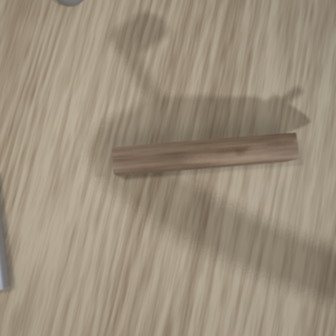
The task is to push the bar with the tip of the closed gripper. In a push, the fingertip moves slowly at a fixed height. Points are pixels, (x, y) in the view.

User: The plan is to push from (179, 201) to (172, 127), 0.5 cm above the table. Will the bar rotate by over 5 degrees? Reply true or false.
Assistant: true

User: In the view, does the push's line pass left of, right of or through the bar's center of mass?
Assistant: Left of it

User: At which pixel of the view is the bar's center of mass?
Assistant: (202, 154)

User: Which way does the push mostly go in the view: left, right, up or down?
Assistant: up
